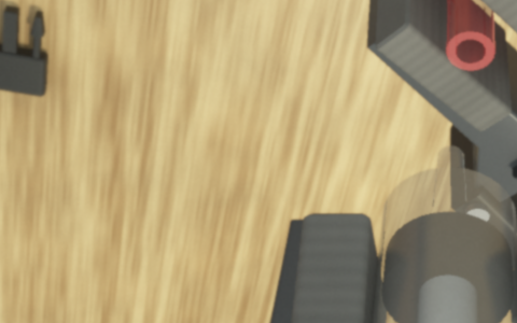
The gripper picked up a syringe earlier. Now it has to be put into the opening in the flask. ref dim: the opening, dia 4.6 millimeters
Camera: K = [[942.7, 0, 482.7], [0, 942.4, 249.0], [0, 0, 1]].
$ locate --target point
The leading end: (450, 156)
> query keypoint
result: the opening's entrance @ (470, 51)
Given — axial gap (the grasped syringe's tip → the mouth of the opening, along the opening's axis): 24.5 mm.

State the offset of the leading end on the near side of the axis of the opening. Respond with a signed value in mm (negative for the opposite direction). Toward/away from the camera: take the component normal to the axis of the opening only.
+2

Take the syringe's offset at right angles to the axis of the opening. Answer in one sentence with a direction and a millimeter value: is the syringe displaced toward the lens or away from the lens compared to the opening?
It is displaced 2 mm toward the lens.

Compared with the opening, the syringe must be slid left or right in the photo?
Right

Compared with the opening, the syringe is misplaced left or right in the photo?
Left

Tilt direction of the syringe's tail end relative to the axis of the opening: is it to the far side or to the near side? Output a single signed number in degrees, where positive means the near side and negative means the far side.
+8

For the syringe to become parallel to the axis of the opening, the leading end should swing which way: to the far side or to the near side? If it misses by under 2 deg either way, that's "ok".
near side

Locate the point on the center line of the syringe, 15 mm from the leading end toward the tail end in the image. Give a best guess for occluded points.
(449, 230)

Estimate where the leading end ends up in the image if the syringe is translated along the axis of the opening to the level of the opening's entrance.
(453, 40)

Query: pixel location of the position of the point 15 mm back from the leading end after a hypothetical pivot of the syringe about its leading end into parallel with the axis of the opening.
(448, 242)

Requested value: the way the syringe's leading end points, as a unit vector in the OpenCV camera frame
[-0.01, -0.68, 0.74]

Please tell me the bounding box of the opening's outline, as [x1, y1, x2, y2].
[455, 39, 485, 63]

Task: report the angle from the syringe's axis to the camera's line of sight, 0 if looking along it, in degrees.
37 deg
